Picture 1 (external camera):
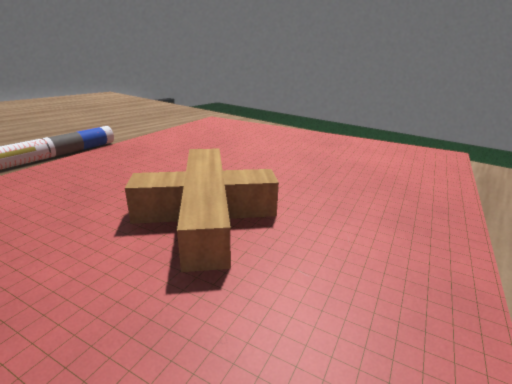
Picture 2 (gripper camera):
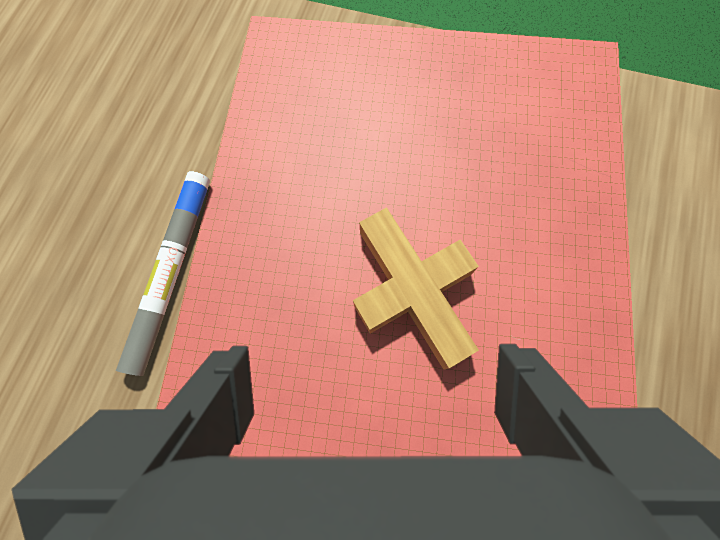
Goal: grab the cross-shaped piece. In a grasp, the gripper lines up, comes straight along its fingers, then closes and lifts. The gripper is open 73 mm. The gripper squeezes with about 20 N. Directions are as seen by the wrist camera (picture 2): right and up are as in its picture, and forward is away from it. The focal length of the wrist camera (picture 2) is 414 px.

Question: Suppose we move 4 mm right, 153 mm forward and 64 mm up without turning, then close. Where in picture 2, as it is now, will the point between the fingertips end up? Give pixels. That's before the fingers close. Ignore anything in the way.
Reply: (372, 224)

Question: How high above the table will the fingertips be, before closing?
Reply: 14 mm

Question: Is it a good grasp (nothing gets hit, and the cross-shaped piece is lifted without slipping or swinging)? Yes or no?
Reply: Yes
